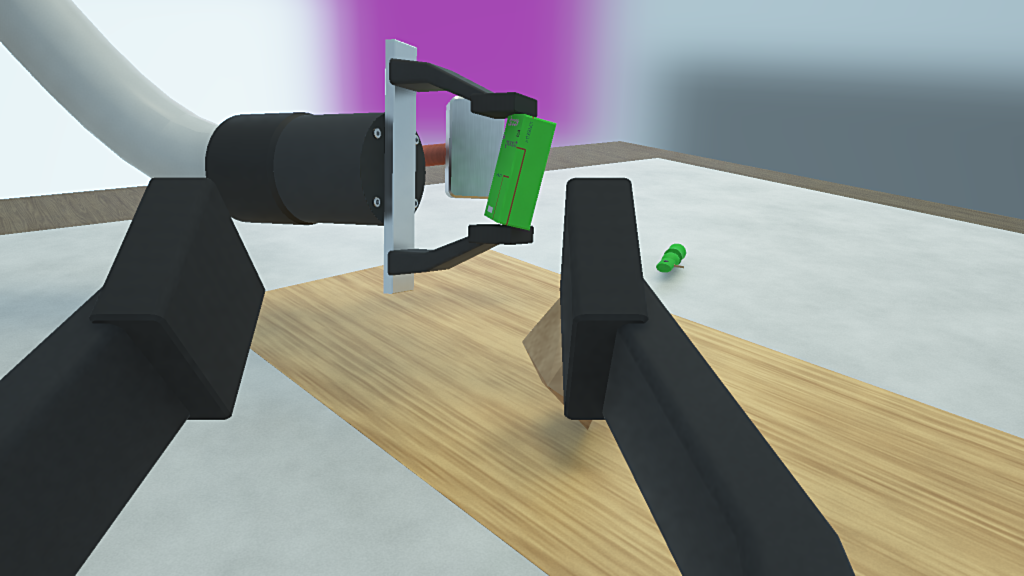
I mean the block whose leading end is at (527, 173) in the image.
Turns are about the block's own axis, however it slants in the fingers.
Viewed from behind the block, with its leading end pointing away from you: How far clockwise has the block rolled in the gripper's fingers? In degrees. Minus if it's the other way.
-11
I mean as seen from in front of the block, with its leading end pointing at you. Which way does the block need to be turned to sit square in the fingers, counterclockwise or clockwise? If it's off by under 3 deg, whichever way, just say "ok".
counterclockwise
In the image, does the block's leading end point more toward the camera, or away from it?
toward
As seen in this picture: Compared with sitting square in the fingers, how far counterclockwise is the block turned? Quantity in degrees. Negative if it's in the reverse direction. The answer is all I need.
-11
